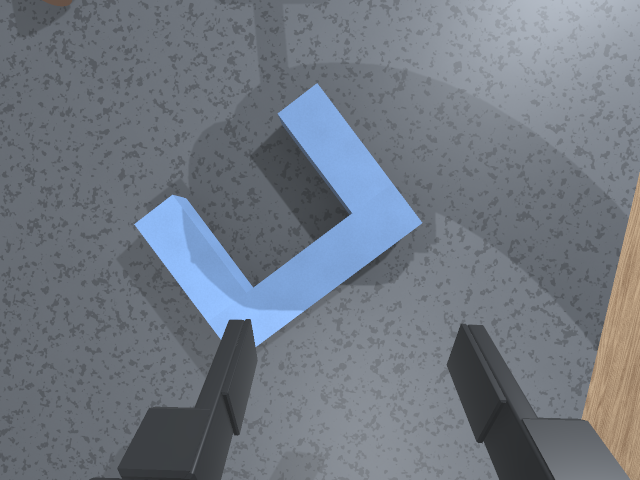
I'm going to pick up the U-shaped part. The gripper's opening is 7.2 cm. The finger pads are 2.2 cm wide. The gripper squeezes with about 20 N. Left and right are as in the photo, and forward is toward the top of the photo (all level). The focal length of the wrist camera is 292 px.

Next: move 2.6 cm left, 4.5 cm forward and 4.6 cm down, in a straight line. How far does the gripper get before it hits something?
About 4.9 cm

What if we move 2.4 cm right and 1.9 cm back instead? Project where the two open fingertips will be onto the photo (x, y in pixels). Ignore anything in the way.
(318, 393) and (518, 398)

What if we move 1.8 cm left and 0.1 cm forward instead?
(207, 336) and (403, 341)

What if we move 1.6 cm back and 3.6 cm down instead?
(273, 346) and (420, 349)

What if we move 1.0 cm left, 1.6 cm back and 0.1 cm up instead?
(226, 383) and (425, 389)
